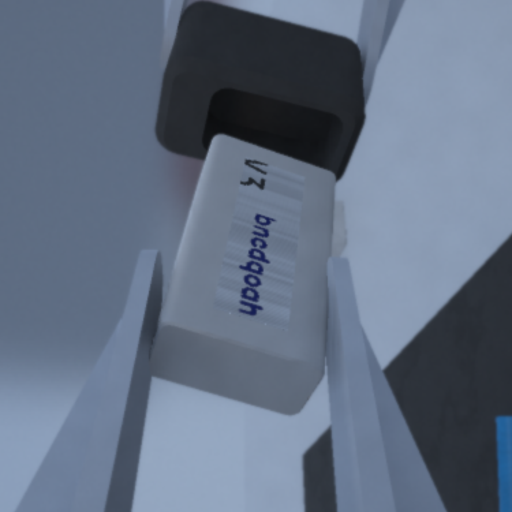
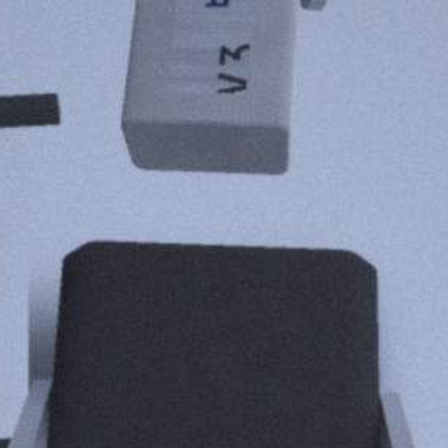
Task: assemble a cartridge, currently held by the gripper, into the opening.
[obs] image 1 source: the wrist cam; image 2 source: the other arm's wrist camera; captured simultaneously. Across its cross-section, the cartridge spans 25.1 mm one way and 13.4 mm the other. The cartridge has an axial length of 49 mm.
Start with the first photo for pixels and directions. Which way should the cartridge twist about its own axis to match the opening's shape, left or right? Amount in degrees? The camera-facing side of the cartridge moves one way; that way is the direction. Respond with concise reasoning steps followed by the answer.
Across its leading end, its midline runs from (206, 158) to (326, 198)
Matched to the opening, that would run from (204, 162) to (327, 194)
So it's rolled about 5° right
Answer: 5° left
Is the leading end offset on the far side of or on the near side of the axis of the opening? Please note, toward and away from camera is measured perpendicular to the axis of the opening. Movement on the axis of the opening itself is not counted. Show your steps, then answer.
The first photo: leading end at (266, 178), opening at (271, 135)
The second photo: leading end at (207, 149), opening at (199, 274)
Let g be the gap along the axis, d the offset away from the first photo's camera, and s the offset to the right in the first photo
s ≈ -0.2 mm
In the first photo it looks 8.4 mm out along the axis: 0.55 g + 0.84 d = 8.4
In the second photo it looks 18.7 mm out along the axis: 0.91 g - 0.41 d + 0.06 s = 18.7
Solving: g = 19.4 mm, d = -2.7 mm
Answer: near side
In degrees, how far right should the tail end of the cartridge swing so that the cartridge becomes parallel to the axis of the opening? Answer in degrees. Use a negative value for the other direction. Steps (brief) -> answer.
Leading end at (266, 178)
30 mm back along its center line: (248, 284)
If it were straight, that would be at (256, 286)
The difference has a component of 8.6 px left
At about 6.0 px/mm, that's 8.6 / 6.0 = 1.4 mm
Its tail end leans asin(1.4 / 30) = 3° that way, so its leading end points right
Answer: 3
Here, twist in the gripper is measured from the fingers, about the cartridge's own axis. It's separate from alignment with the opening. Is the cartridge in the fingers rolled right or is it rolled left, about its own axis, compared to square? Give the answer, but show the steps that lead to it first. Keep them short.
Across its leading end, its midline runs from (206, 158) to (326, 198)
Square in the fingers, that would run from (203, 172) to (330, 185)
So it's rolled about 16° right
Answer: right
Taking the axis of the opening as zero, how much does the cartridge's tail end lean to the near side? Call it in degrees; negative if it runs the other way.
0
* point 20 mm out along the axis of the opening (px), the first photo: (266, 191)
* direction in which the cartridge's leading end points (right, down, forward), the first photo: [0.11, -0.69, 0.71]
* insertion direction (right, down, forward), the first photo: [0.07, -0.71, 0.71]
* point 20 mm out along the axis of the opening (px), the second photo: (203, 155)
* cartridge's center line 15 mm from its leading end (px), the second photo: (215, 64)
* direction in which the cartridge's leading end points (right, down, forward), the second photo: [-0.08, 0.97, -0.24]
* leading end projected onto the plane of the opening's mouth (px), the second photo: (202, 267)
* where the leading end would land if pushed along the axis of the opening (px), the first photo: (271, 125)
